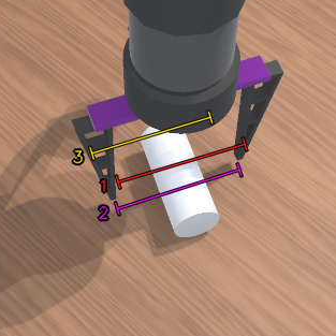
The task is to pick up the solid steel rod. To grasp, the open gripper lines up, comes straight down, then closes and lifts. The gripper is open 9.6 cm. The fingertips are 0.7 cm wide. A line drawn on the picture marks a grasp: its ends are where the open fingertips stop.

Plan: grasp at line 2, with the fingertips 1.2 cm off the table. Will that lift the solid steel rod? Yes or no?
Yes
